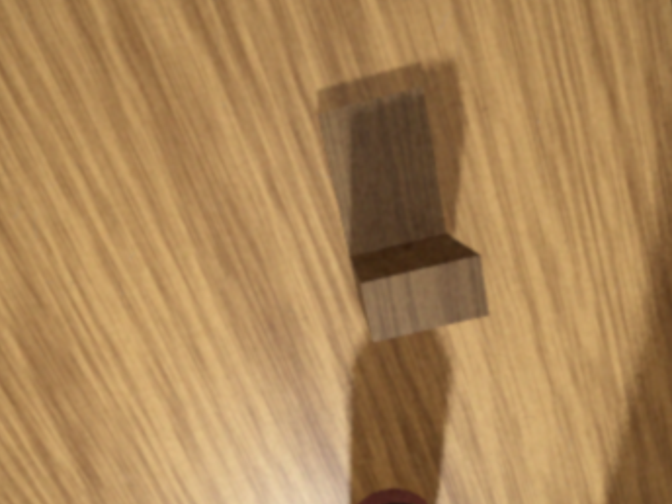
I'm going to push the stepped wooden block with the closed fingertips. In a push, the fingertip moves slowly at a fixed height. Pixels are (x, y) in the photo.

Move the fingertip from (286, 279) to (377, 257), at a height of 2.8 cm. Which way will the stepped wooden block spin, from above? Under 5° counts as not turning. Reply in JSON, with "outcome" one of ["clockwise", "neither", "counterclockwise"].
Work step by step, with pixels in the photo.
In the photo, it goes mostly right.
The center of mass is at (403, 251).
The push's line passes through the center of mass.
Pushing right, through the center of mass, slides it with almost no turn.
Answer: {"outcome": "neither"}
